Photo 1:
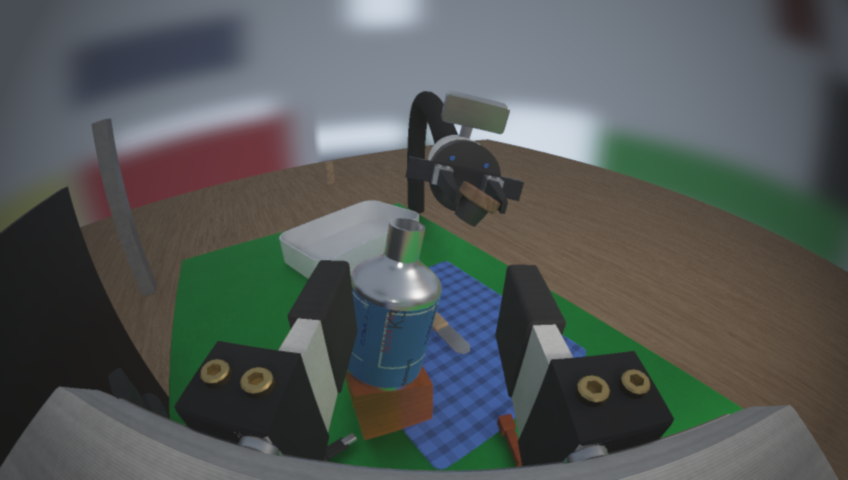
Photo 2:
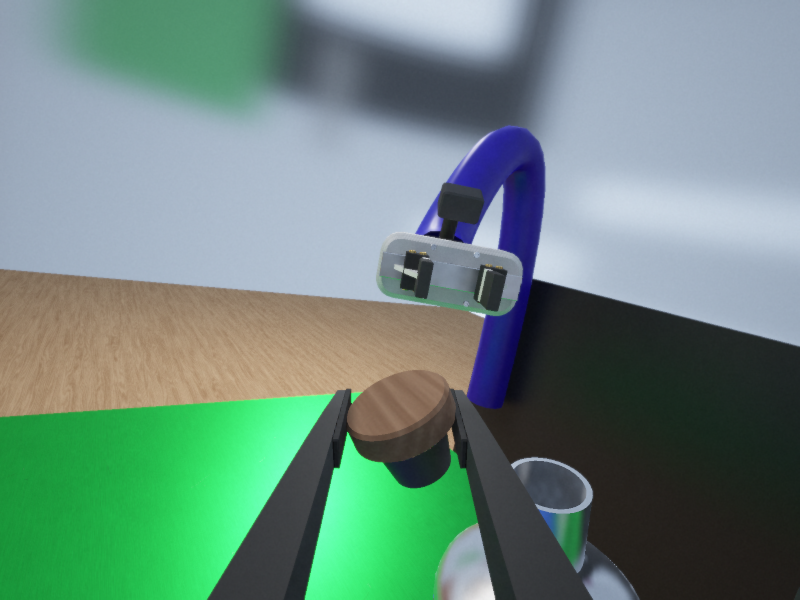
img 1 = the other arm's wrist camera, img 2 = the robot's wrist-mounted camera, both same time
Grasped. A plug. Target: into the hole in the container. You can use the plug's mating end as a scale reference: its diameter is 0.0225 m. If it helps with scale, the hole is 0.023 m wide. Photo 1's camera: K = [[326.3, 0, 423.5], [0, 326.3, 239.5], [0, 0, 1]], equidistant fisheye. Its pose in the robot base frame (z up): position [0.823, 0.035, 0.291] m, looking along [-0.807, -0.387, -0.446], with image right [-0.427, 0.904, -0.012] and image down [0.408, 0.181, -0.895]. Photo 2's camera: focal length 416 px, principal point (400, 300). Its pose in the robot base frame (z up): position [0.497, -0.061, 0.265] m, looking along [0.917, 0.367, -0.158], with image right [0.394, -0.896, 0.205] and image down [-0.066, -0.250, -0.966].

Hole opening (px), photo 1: (407, 224)
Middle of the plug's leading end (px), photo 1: (464, 219)
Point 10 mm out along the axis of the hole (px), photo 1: (409, 211)
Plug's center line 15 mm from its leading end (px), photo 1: (475, 202)
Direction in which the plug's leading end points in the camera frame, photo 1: [-0.52, 0.82, 0.24]
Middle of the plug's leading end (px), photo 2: (422, 464)
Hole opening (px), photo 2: (547, 483)
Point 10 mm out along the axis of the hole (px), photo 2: (550, 455)
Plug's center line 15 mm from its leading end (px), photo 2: (405, 425)
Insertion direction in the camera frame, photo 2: [0.00, 0.97, 0.25]
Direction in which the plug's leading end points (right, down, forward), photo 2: [0.34, 0.89, 0.31]
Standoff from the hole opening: 10.3 mm
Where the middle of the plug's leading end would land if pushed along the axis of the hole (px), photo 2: (421, 493)
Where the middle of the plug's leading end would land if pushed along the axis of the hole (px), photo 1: (461, 232)
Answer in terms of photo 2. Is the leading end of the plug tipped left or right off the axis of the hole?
Right
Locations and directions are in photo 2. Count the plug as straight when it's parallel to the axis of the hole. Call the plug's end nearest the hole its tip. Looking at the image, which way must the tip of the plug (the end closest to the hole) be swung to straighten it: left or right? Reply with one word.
left
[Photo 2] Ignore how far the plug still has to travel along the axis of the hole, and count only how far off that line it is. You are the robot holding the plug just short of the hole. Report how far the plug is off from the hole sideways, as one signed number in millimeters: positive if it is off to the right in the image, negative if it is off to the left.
-38.3 mm
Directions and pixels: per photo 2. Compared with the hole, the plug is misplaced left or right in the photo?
Left
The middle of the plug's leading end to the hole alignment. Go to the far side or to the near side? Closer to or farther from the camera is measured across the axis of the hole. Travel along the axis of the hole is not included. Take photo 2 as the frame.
Far side
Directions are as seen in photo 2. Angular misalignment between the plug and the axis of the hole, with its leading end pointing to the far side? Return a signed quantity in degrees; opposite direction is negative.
9.5
